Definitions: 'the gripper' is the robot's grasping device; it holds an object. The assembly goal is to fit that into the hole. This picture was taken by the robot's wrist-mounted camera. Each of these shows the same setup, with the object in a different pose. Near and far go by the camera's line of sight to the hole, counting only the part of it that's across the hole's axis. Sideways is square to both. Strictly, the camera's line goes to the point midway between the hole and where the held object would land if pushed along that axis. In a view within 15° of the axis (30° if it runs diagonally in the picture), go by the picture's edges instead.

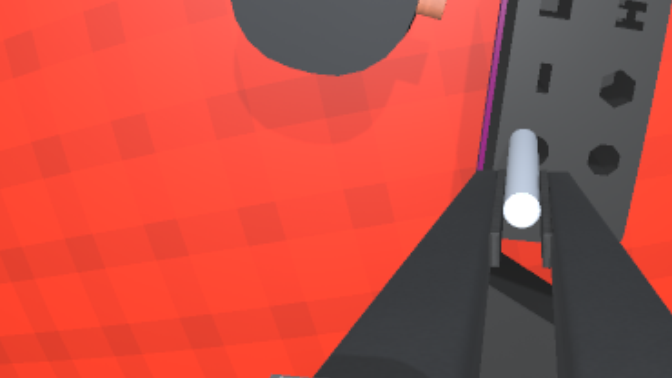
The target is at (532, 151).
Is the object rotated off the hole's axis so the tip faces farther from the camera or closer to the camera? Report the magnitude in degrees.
farther, 2°

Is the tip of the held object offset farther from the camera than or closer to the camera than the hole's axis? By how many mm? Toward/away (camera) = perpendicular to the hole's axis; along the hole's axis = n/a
closer, 3 mm

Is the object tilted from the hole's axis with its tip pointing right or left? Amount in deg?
right, 5°

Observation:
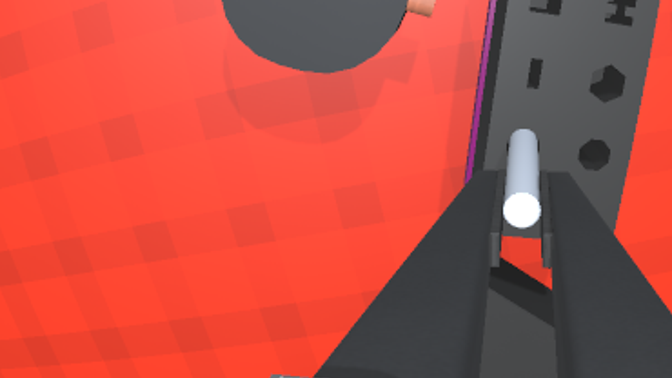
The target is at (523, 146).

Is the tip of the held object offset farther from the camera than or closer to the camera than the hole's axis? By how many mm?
closer, 2 mm

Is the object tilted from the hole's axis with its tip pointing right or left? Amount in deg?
right, 7°

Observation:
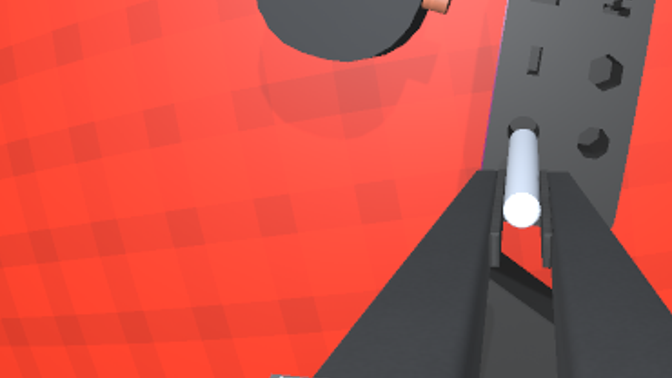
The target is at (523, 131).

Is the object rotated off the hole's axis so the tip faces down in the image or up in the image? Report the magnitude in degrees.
up, 7°

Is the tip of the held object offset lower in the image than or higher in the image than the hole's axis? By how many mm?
lower, 1 mm

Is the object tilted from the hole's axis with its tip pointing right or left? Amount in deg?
0°

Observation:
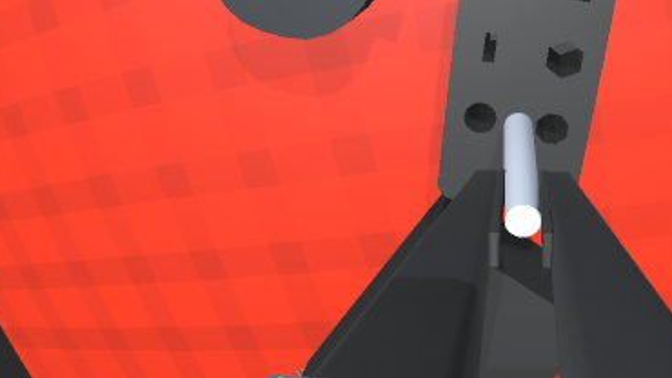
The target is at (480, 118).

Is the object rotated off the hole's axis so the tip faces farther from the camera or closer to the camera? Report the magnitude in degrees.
closer, 1°

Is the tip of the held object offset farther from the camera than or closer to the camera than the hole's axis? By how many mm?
closer, 3 mm

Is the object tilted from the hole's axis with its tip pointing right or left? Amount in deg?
left, 4°

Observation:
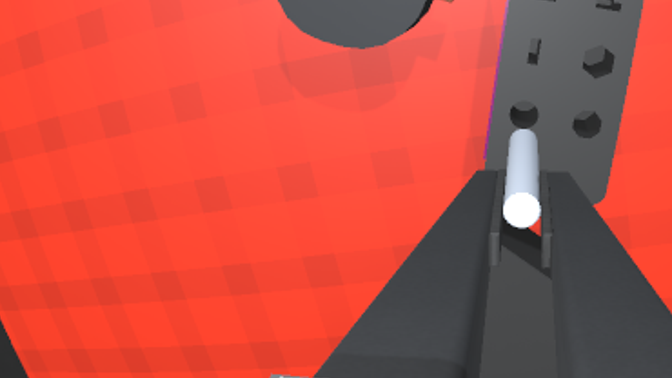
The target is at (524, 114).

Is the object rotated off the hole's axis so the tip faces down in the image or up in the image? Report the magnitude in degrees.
0°

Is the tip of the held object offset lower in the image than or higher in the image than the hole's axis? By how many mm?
0 mm

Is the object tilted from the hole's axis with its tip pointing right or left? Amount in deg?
0°

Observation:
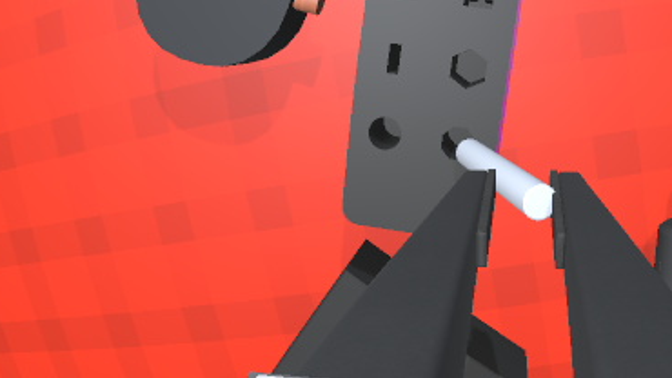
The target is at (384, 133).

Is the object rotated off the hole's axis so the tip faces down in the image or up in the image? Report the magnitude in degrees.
up, 3°

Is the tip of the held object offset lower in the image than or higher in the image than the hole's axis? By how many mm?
lower, 5 mm

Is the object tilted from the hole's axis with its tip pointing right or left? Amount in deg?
left, 20°

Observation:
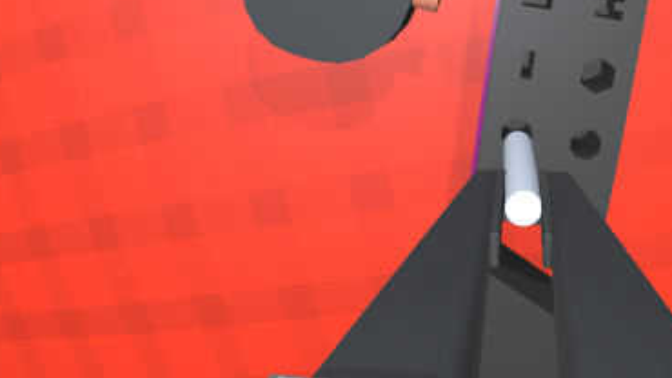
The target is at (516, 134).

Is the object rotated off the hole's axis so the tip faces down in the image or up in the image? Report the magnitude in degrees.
0°

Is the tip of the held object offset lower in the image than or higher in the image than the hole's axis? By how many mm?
0 mm

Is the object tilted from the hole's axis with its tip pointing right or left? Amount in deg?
0°

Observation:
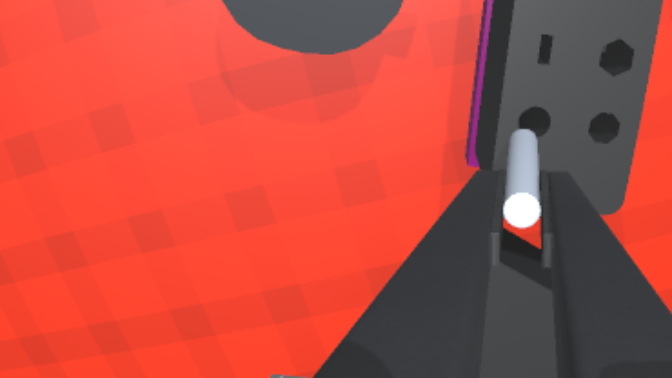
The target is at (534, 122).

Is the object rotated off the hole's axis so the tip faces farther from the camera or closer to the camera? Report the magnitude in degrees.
farther, 8°

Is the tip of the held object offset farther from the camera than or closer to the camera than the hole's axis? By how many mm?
farther, 2 mm

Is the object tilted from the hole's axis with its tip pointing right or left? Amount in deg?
right, 8°
